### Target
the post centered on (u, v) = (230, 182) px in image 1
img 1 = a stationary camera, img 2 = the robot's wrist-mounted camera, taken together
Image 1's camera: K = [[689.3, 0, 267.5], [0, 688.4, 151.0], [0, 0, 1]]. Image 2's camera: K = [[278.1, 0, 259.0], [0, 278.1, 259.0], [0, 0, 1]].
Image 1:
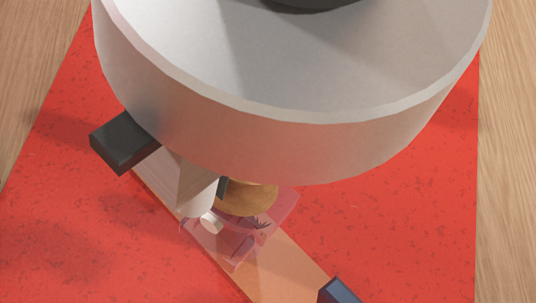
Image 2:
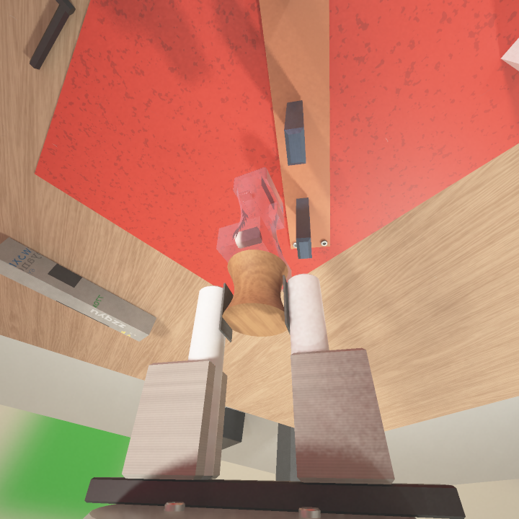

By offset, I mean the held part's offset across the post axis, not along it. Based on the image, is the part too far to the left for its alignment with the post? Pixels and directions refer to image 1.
Yes
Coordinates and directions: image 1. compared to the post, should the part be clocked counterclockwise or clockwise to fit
clockwise
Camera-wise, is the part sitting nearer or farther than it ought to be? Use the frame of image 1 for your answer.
nearer
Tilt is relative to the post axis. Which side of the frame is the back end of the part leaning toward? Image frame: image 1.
Right
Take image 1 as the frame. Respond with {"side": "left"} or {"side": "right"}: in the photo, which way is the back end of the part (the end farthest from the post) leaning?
{"side": "right"}
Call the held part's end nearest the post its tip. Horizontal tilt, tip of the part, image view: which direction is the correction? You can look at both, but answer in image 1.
Right
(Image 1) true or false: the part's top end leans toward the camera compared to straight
true
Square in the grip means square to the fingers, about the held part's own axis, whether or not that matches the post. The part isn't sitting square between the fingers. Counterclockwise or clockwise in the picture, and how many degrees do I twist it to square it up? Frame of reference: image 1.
Clockwise, 8.7°
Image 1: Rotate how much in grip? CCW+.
-8.7°
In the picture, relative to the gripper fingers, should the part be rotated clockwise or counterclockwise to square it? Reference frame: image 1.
It should be rotated clockwise.
